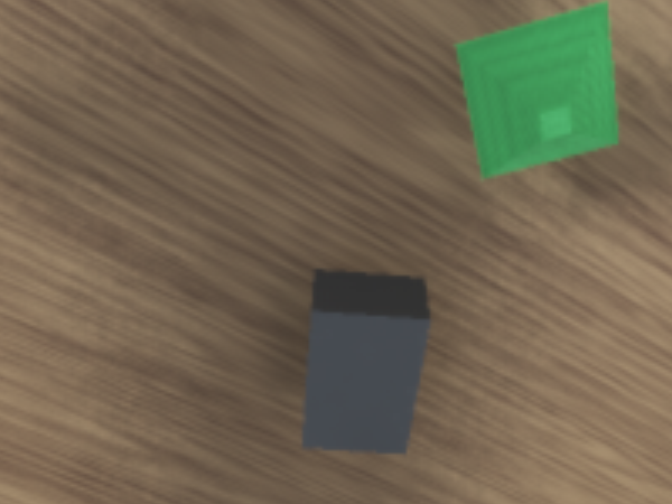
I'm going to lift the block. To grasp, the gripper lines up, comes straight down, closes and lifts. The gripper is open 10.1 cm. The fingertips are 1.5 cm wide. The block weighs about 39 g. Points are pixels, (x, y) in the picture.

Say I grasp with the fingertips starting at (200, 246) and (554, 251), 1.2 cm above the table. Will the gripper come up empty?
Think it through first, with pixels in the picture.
Way in: clear.
Between the pads: nothing. They close 0.6 cm to the side of it.
Answer: Yes
